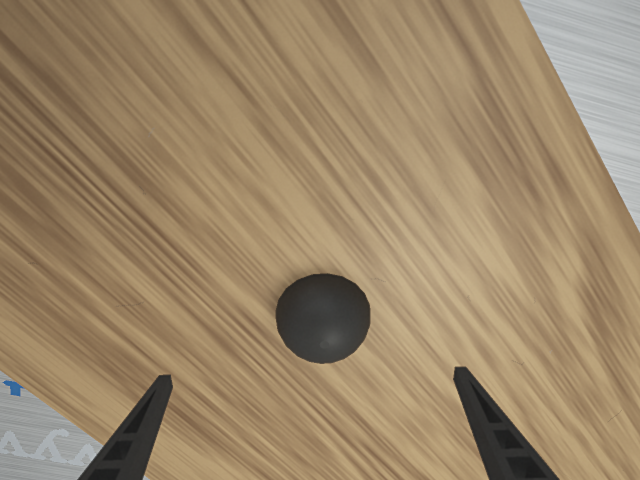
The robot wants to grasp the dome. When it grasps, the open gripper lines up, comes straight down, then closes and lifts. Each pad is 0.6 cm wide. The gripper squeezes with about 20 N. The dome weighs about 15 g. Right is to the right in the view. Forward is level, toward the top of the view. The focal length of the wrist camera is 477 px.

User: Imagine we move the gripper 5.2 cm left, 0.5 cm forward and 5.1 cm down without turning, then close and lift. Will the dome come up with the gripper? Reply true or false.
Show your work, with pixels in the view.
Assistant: Open fingertips: (81, 293) and (306, 287)
Their height above the table: 0.7 cm
Way in: a finger hits the dome at (316, 301).
Answer: false
